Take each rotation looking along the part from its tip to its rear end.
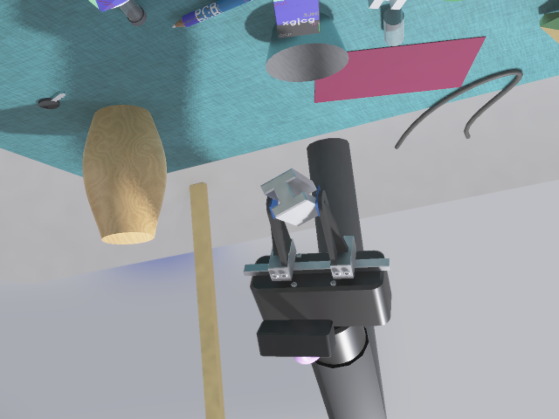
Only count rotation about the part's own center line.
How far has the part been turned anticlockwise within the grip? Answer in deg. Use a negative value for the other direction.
24

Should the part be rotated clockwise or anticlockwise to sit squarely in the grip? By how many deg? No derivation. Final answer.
24° clockwise
